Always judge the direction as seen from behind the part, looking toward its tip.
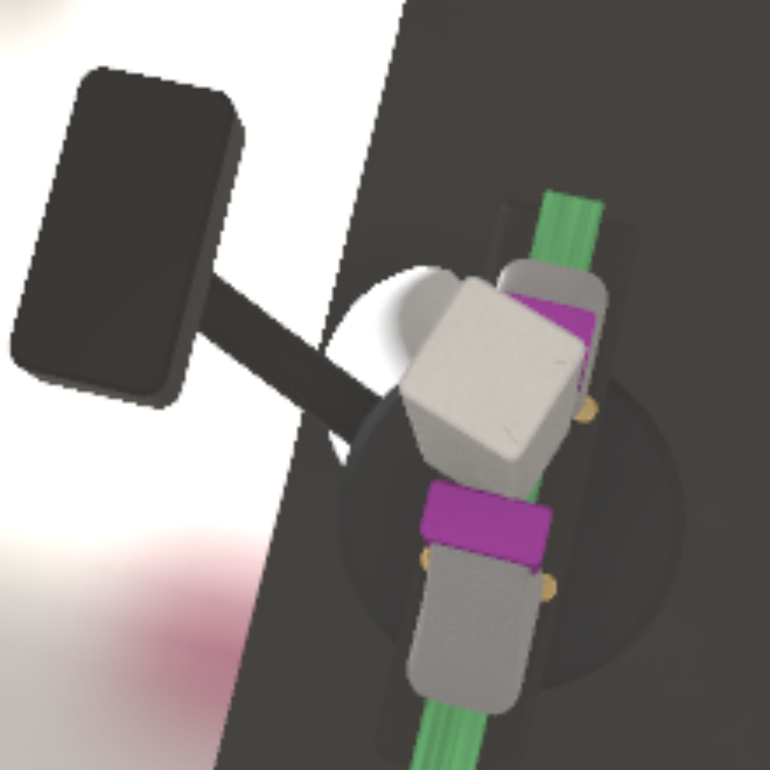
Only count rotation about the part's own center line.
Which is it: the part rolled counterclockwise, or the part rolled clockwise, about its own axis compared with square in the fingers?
Counterclockwise

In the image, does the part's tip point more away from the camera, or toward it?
Toward
